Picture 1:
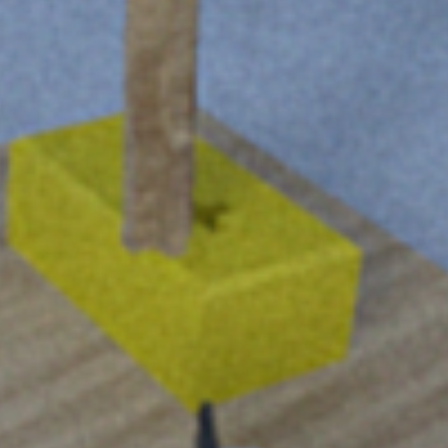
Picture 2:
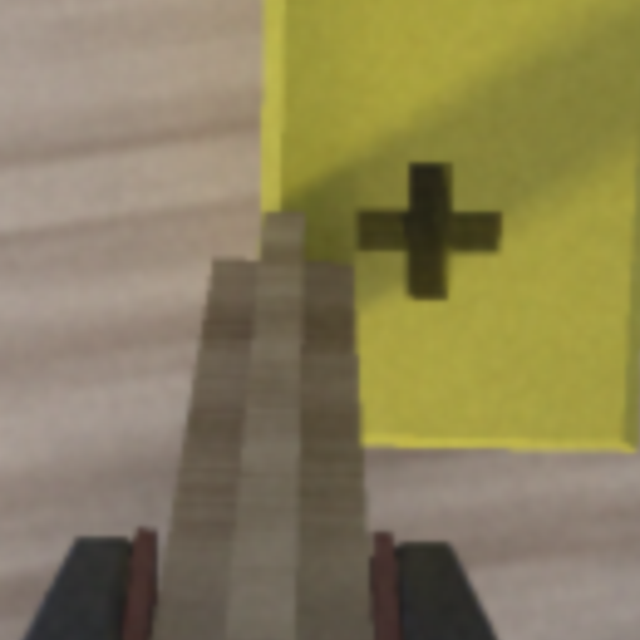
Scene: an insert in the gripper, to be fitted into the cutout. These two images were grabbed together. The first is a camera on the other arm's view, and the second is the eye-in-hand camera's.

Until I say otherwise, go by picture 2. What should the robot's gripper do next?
Tilt the insert's back end 4.0° further from the camera, pivoting on its tip. Move the insert 12.9 mm to the right and 3.1 mm nearer to the camera. Then guide it straight in.
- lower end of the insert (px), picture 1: (157, 240)
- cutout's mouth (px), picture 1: (200, 214)
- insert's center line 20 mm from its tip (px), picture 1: (159, 132)
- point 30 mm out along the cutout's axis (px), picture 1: (215, 58)
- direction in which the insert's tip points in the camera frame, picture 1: [0.02, 0.92, 0.39]
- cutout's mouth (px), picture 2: (429, 231)
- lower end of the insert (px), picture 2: (282, 280)
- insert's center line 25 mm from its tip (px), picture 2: (277, 374)
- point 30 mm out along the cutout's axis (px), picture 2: (454, 366)
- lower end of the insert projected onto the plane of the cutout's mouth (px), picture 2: (282, 278)
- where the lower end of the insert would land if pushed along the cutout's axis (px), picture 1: (156, 243)
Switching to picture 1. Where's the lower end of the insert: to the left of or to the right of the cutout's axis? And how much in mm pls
7.1 mm left
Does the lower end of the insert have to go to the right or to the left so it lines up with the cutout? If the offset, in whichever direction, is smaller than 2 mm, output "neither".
right
